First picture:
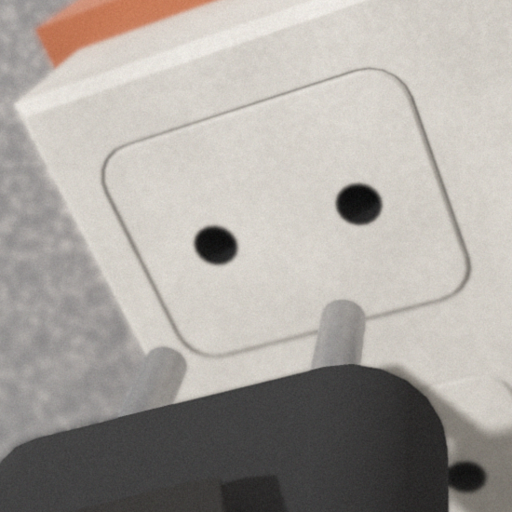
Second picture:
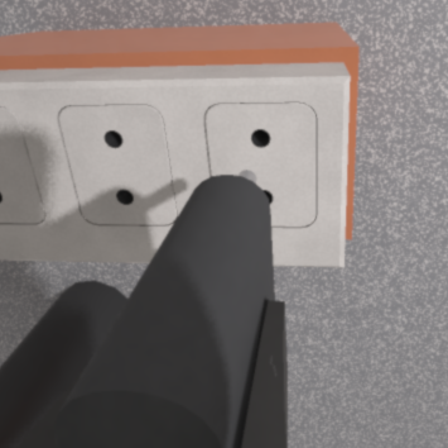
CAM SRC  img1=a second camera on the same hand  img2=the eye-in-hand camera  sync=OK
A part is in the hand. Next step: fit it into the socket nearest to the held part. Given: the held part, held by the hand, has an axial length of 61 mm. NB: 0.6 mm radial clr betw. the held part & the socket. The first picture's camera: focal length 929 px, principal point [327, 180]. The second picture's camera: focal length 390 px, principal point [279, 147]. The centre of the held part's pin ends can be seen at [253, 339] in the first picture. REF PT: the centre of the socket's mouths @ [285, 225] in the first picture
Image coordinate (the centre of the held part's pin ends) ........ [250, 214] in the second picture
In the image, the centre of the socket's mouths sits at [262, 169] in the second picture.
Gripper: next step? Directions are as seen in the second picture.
It's lined up and straight, so guide it straight in.
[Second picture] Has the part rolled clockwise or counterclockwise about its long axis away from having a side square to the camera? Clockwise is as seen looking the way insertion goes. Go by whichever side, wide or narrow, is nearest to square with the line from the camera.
Counterclockwise
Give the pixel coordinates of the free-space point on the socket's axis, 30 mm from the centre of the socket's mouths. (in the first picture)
[238, 373]
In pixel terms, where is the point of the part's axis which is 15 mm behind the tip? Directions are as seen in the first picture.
[221, 441]
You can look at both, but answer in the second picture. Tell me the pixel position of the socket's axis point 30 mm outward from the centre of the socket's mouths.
[246, 225]
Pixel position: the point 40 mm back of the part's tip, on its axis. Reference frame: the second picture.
[207, 365]
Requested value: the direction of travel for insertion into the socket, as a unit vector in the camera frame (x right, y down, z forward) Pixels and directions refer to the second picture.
[0.08, -0.36, 0.93]
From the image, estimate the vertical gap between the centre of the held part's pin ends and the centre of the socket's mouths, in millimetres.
24.7 mm
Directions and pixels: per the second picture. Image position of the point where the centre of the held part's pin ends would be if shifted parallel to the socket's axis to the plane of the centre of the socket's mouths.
[262, 170]
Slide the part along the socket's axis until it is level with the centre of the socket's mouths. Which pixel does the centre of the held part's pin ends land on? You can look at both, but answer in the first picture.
[289, 224]
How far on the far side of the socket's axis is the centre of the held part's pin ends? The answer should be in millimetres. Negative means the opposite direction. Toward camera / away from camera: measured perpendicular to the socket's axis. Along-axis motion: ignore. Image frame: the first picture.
-0.3
